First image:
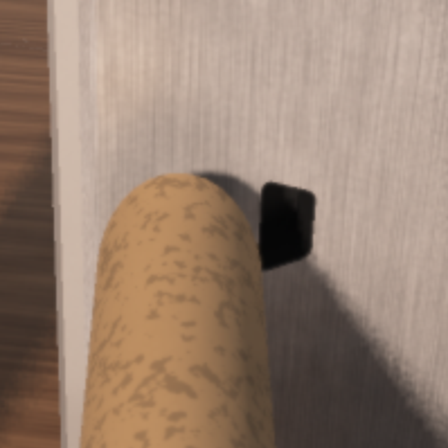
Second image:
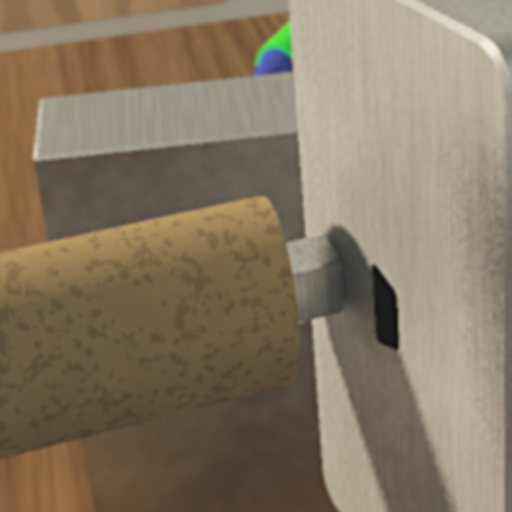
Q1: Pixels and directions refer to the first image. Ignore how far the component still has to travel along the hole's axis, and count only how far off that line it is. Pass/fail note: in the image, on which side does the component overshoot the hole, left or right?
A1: Left
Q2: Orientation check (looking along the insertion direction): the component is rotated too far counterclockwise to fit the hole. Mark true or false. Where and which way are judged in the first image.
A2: True
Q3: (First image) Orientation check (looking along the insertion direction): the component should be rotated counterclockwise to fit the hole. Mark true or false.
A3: False
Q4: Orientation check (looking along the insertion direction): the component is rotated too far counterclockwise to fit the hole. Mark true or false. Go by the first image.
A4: True
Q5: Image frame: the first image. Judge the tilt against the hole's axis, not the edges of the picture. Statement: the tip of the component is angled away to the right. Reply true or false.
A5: true
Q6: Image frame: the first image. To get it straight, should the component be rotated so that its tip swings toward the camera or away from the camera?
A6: Toward the camera
